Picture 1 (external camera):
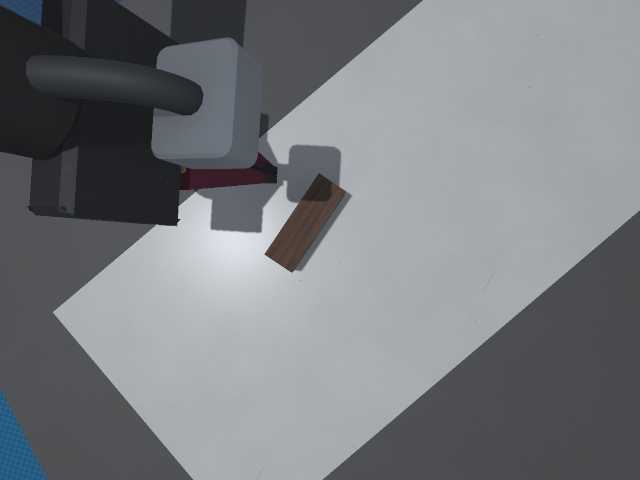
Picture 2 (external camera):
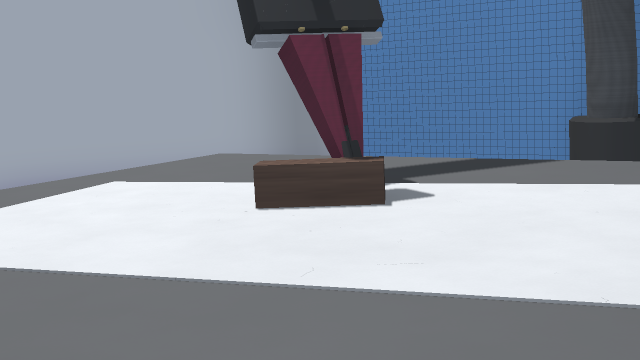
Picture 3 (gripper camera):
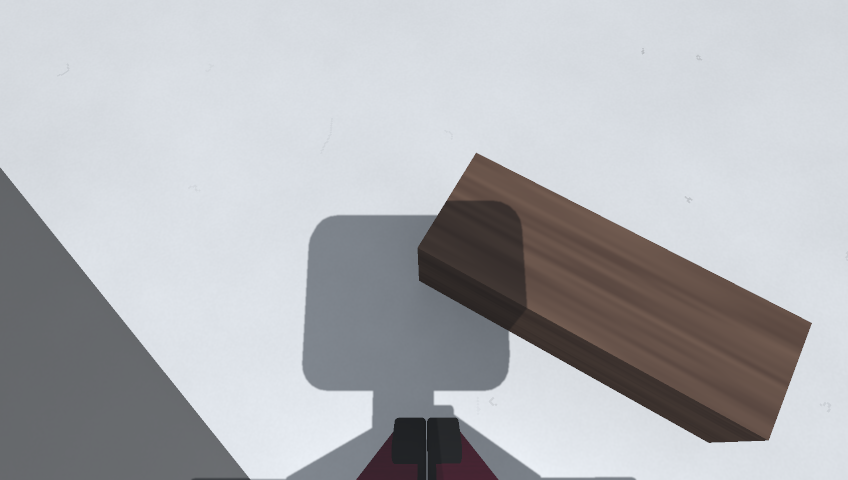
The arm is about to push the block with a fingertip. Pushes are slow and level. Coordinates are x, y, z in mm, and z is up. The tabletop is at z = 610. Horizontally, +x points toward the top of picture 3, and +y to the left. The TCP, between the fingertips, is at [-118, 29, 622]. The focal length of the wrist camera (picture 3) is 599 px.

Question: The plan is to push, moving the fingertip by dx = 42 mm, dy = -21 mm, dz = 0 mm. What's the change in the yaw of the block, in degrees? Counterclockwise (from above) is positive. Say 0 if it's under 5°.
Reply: -23

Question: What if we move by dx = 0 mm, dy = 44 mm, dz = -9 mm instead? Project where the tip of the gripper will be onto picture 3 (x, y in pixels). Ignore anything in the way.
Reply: [237, 449]

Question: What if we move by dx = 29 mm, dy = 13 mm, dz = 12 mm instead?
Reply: [368, 307]
